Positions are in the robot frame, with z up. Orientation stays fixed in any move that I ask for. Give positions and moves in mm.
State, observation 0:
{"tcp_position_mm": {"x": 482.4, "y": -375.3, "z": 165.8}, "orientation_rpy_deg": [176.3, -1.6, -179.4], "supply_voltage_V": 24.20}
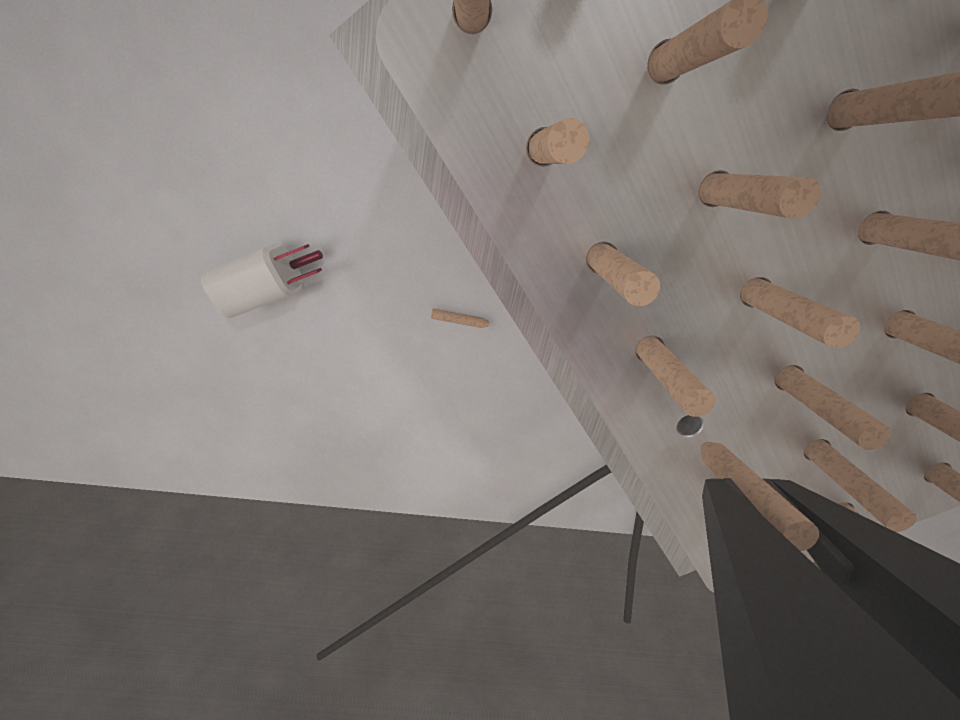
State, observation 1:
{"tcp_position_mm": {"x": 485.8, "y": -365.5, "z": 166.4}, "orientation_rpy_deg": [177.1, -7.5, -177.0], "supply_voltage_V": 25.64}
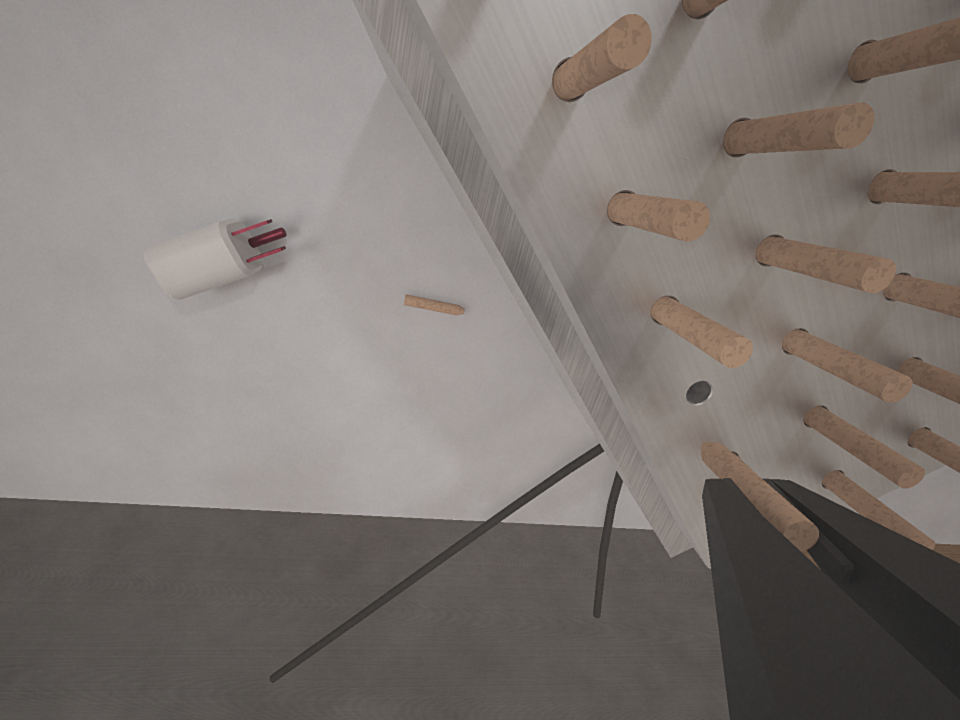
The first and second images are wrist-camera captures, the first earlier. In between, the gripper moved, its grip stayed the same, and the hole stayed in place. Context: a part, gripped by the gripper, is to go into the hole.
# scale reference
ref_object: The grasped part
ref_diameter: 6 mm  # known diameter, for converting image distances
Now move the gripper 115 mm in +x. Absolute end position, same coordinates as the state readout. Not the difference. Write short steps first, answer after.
Now at {"x": 485.8, "y": -365.5, "z": 166.4}
Move by {"x": 115.0, "y": 0.0, "z": 0.0}
x: 485.8 + 115.0 = 600.8
y: -365.5 + 0.0 = -365.5
z: 166.4 + 0.0 = 166.4
Final answer: {"x": 600.8, "y": -365.5, "z": 166.4}
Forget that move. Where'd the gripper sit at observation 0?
{"x": 482.4, "y": -375.3, "z": 165.8}
